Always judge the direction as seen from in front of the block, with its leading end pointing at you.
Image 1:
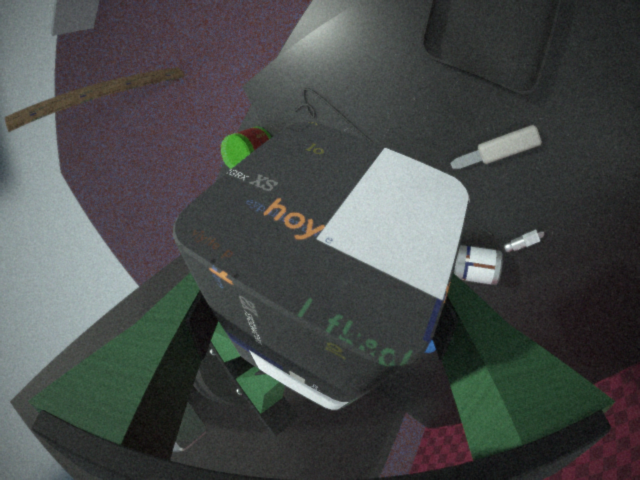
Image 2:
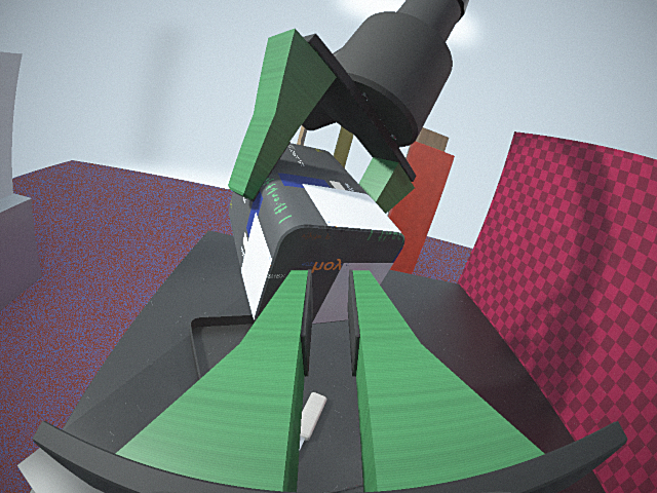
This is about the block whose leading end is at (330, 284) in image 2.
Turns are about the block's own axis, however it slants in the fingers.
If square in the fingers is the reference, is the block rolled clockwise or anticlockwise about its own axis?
Anticlockwise
